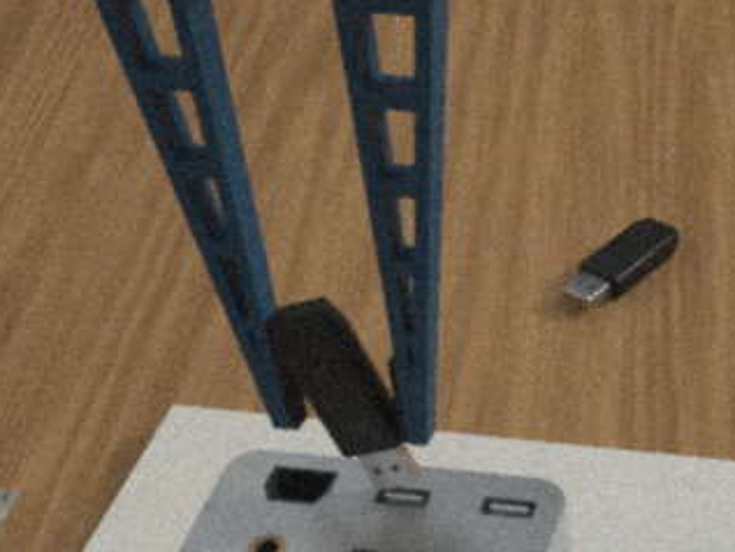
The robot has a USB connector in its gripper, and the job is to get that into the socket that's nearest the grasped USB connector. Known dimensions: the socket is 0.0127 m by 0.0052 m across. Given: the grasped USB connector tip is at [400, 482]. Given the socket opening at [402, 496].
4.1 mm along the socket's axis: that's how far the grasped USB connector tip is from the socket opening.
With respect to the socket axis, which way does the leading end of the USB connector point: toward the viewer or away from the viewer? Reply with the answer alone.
Toward
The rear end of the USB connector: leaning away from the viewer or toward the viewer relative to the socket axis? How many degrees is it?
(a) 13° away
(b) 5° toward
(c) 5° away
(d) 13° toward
a
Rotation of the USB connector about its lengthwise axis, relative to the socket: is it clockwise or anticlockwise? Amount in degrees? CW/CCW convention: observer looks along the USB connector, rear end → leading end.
Clockwise, 2°
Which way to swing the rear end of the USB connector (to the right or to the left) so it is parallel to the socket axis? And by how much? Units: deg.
Right, 15°
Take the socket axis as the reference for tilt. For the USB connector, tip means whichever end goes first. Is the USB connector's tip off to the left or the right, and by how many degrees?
The right, 15°
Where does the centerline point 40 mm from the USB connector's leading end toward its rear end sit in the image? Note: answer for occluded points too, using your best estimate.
[318, 345]
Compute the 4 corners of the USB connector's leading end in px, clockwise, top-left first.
[383, 480], [423, 473], [417, 484], [377, 491]
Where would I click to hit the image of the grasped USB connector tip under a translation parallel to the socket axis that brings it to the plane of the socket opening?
[403, 494]
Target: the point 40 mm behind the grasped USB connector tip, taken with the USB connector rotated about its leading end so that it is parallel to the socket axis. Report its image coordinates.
[366, 350]
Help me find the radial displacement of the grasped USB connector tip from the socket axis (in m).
0.0008 m
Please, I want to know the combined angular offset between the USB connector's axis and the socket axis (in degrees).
20°
